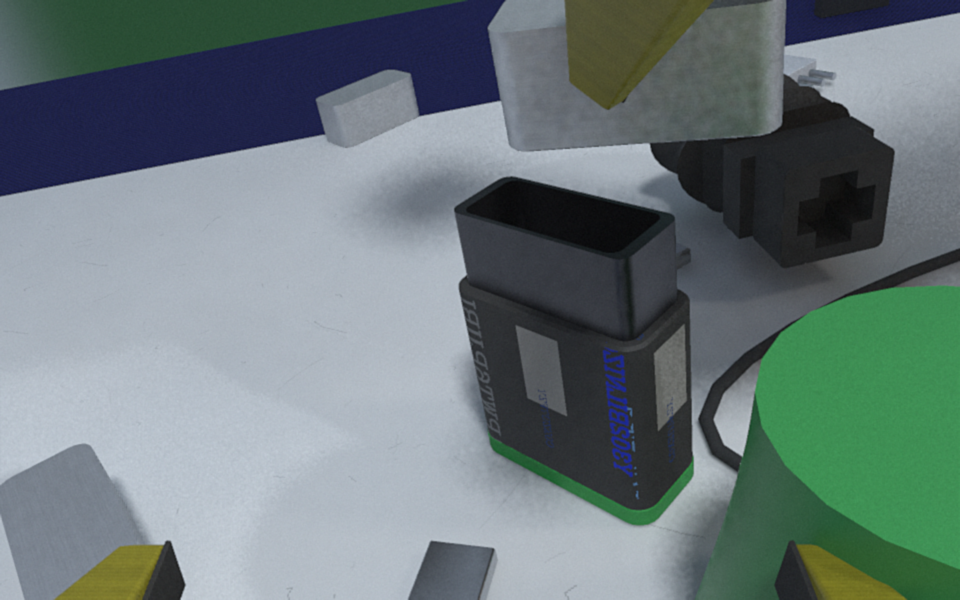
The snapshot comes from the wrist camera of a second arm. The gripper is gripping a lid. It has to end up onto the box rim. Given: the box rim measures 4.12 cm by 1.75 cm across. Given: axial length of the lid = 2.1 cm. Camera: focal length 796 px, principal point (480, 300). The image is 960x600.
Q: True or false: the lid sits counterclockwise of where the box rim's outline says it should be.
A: True.
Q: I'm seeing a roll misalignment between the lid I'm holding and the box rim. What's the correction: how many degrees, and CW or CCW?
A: 29° CW
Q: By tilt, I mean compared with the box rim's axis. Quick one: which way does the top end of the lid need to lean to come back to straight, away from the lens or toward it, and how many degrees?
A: Away from the lens, 2°
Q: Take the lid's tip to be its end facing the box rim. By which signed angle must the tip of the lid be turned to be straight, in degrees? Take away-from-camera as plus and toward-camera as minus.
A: -2°
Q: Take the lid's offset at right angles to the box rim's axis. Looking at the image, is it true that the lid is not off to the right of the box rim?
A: No
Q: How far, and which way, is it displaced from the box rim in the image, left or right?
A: 16 mm right
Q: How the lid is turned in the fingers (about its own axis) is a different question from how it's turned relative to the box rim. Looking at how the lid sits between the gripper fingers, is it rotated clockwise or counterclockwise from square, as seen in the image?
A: Counterclockwise
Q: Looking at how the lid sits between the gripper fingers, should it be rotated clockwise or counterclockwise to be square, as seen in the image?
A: Clockwise
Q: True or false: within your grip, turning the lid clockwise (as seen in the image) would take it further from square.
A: False
